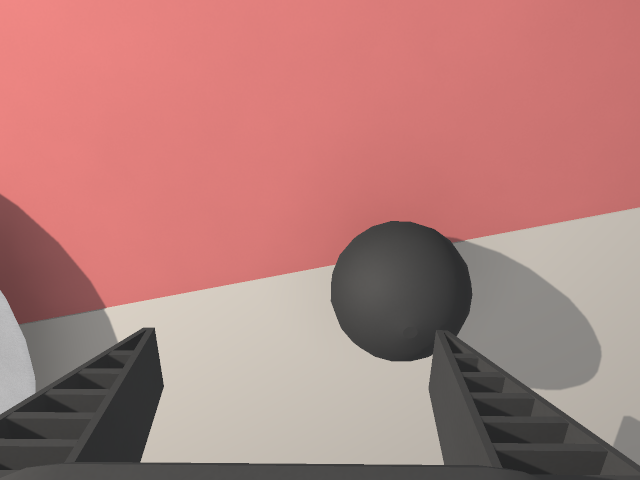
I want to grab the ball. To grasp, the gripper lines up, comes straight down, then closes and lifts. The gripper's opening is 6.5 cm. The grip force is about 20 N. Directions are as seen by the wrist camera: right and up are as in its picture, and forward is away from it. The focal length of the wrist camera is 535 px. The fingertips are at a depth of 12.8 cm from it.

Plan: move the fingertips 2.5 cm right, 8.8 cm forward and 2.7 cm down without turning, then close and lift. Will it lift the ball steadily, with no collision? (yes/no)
no

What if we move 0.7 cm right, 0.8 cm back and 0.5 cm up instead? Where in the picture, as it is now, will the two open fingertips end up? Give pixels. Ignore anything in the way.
(179, 341) and (469, 344)

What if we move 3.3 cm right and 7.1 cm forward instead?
(305, 315) and (480, 317)
